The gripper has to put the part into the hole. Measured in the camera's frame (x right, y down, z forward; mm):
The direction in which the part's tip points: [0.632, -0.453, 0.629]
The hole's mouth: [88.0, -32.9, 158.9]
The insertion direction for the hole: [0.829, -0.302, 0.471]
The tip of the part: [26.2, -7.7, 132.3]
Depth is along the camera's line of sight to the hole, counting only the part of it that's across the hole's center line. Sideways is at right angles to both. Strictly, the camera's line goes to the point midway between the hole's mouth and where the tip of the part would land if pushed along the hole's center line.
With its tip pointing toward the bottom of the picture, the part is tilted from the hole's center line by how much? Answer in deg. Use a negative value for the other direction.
-12
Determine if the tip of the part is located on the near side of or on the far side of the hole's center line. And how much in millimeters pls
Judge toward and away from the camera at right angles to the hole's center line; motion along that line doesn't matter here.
Far side, 8 mm
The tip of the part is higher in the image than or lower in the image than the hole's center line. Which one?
Lower
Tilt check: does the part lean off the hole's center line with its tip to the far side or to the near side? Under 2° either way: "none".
Far side
